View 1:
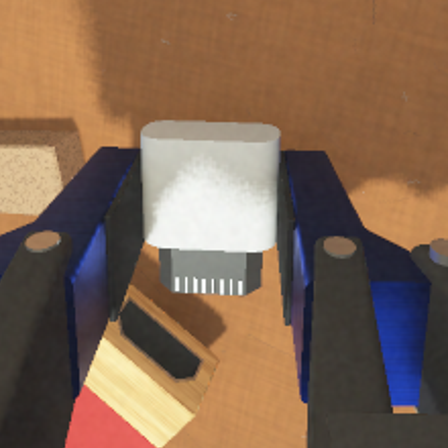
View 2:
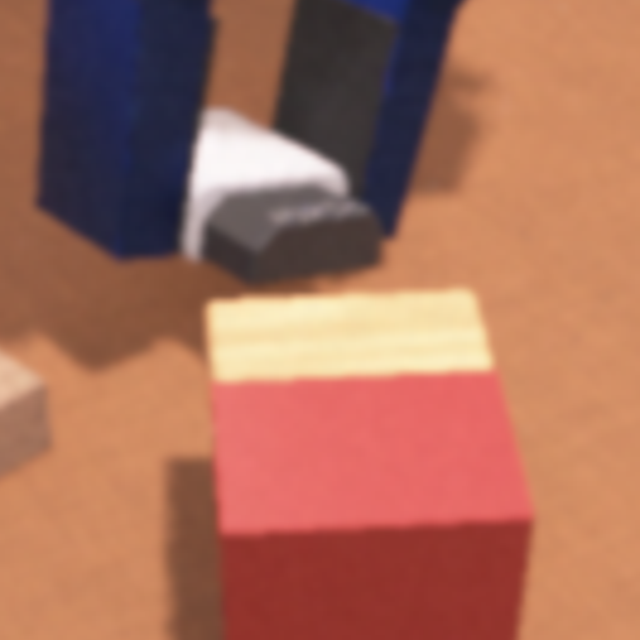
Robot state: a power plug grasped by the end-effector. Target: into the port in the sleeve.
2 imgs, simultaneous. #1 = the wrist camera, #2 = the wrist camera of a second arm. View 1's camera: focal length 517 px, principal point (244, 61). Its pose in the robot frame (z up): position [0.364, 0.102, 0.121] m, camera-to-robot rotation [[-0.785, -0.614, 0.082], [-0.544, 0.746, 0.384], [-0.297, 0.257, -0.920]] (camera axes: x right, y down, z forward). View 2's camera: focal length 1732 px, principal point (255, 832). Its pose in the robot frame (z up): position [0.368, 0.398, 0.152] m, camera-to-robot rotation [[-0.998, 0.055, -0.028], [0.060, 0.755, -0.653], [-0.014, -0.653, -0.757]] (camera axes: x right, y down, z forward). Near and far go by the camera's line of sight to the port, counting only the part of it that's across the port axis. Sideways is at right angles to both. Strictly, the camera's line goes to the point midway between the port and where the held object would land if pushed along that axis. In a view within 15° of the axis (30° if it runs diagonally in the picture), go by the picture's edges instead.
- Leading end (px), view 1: (210, 283)
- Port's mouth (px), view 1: (157, 342)
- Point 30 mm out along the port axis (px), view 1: (221, 270)
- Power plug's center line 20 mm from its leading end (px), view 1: (210, 202)
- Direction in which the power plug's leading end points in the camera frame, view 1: [-0.01, 0.97, 0.22]
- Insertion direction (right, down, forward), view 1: [-0.54, 0.75, 0.38]
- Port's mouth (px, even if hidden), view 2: (339, 358)
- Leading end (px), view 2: (321, 248)
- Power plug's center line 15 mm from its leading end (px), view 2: (252, 208)
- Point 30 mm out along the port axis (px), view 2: (319, 229)
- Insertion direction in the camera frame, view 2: [0.06, 0.75, -0.65]
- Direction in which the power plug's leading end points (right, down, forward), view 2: [0.62, 0.56, -0.56]
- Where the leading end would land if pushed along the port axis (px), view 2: (339, 357)
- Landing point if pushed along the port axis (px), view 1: (157, 342)

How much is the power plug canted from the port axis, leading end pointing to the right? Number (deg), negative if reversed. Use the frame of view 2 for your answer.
34.7

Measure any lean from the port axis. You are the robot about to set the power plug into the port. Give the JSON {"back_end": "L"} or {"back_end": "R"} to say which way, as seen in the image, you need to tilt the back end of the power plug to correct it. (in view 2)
{"back_end": "R"}

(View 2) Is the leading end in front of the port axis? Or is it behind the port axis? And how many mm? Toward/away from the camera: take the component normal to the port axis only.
0 mm

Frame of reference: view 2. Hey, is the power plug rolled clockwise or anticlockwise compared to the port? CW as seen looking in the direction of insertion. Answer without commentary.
Anticlockwise
